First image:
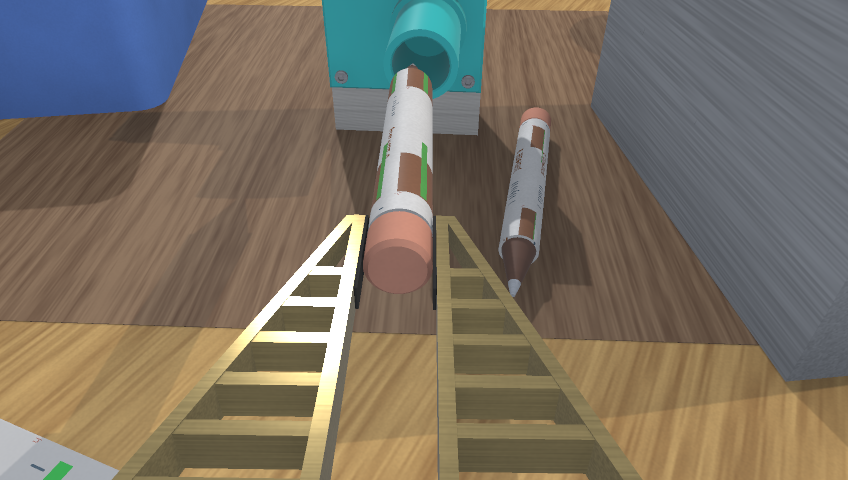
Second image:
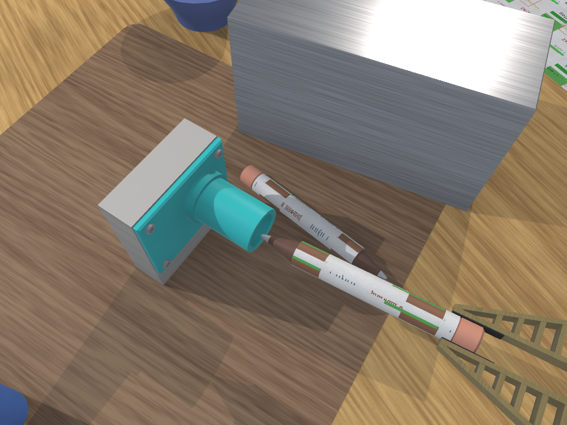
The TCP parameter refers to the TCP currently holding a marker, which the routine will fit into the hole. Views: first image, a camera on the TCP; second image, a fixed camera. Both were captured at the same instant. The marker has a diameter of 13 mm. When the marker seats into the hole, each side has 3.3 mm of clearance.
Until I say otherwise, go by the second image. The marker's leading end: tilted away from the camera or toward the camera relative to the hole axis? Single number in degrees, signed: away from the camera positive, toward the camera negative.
2
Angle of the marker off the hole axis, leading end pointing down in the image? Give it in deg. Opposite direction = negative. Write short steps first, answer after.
Leading end at [261, 235]
50 mm back along its center line: [351, 279]
If it were straight, that would be at [347, 287]
The difference has a component of 9.1 px up in the image
At about 2.11 px/mm, that's 9.1 / 2.11 = 4.3 mm
Its rear end leans asin(4.3 / 50) = 5° that way, so its leading end points down in the image
=> 5
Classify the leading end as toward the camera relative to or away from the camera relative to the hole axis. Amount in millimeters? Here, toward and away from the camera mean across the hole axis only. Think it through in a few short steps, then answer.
The second image: leading end at [261, 235], hole at [262, 230]
The first image: leading end at [412, 65], hole at [420, 66]
Let g be the gap along the axis, d the offset away from the second image's camera, and s the offset downward in the second image
s ≈ 2.1 mm
In the second image it looks 0.7 mm out along the axis: 0.96 g + 0.28 d = 0.7
In the first image it looks 0.3 mm out along the axis: 0.4 g + 0.77 d + 0.49 s = 0.3
Solving: g = 1.2 mm, d = -1.6 mm
=> 1.6 mm toward
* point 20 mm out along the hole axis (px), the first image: [415, 92]
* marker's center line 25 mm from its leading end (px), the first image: [410, 93]
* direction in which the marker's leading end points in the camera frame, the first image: [0.01, -0.57, 0.82]
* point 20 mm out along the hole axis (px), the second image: [295, 250]
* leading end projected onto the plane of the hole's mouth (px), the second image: [259, 234]
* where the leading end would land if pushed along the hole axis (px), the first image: [413, 64]
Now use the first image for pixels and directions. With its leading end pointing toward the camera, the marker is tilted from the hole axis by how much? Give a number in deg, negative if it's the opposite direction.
-5
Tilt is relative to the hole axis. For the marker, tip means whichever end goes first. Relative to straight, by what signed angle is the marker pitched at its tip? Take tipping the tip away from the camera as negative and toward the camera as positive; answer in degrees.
-5°
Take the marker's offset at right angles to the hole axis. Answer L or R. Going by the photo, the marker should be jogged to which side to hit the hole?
R
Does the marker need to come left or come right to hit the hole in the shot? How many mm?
Right, 2.6 mm
